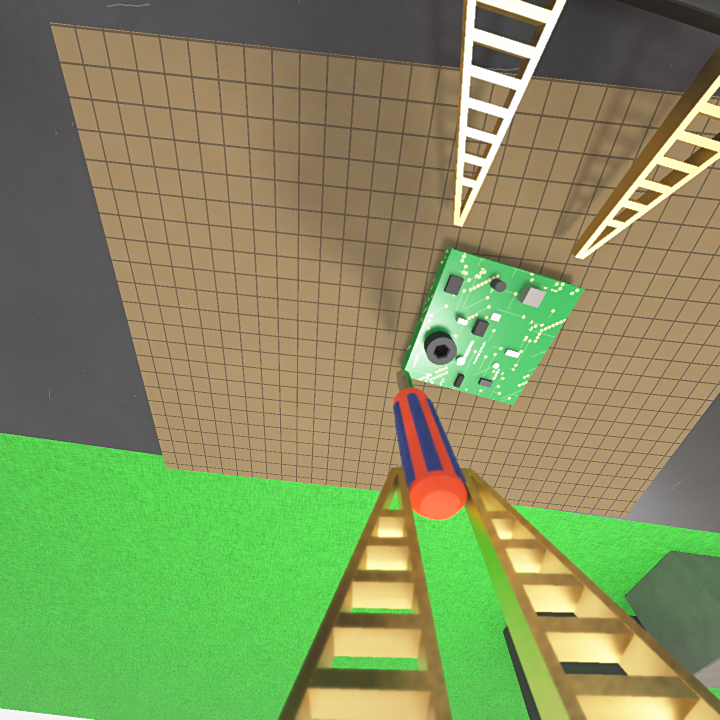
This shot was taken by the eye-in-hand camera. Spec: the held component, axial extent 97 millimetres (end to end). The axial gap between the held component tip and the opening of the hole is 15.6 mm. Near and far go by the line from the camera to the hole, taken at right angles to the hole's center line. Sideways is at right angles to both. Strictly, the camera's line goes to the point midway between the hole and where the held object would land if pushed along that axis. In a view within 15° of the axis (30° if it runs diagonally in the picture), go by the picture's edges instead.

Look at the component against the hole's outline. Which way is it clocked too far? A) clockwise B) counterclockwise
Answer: B
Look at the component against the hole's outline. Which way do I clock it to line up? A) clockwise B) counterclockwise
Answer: A
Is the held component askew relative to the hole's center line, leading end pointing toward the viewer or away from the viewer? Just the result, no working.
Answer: away
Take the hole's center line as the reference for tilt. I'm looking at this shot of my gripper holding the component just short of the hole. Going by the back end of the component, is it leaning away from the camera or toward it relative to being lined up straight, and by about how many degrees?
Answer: Toward the camera, 4.1°
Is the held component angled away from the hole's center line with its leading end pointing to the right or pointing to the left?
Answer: left
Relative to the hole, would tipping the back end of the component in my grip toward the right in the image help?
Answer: No
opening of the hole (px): [441, 351]
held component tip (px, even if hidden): [402, 375]
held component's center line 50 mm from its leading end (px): [415, 420]
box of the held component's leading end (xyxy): [397, 369, 407, 380]
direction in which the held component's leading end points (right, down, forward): [0.02, -0.37, 0.93]
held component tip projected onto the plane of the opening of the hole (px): [400, 363]
